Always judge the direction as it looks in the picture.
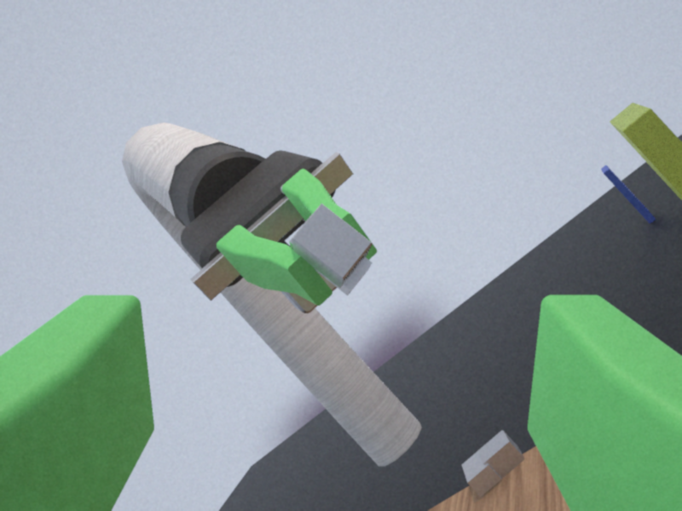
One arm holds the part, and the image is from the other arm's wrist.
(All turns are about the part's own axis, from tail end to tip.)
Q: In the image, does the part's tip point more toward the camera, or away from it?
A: Toward
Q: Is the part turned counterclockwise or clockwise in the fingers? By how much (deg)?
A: 8° counterclockwise
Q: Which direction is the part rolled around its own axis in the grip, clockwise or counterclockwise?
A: Counterclockwise
